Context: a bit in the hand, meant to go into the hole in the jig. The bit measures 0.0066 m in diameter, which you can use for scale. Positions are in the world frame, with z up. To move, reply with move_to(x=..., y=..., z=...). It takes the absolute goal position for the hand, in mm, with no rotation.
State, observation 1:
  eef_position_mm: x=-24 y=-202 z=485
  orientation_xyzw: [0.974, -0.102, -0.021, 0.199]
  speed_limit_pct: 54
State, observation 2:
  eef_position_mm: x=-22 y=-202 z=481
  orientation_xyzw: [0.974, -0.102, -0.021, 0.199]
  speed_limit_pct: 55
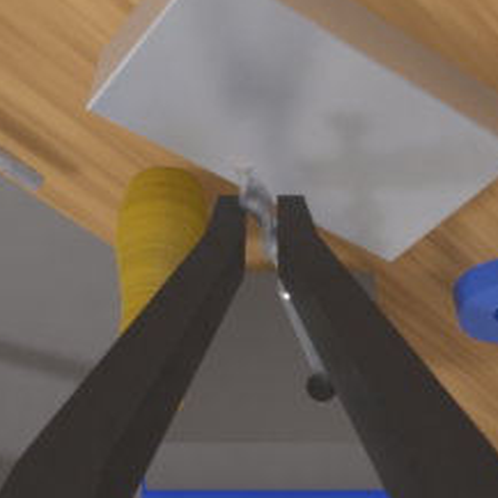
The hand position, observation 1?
x=-24 y=-202 z=485
